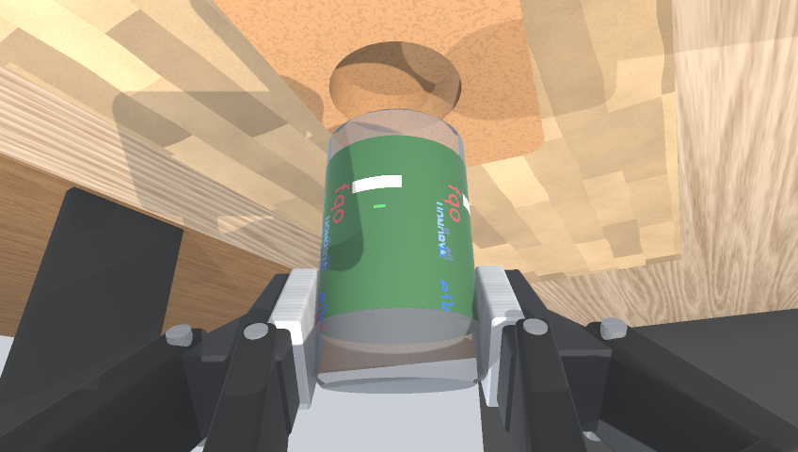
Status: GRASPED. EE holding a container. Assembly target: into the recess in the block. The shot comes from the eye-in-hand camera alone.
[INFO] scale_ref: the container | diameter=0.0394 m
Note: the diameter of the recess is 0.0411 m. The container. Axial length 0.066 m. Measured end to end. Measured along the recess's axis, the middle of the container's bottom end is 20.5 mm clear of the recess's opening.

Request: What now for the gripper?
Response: It's lined up and straight, so slide it straight in.

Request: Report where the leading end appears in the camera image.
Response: (395, 148)

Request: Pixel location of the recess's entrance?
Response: (395, 93)

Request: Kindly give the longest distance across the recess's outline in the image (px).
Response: 132

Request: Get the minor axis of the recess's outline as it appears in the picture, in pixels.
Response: 91

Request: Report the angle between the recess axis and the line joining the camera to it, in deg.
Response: 48.7

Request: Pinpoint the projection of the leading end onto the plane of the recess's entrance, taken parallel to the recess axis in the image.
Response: (395, 93)
